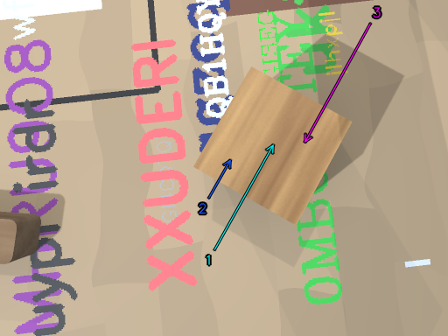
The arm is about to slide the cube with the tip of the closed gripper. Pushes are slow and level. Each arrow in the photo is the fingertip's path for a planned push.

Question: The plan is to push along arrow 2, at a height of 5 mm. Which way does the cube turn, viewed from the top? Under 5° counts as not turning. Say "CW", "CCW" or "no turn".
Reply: CW
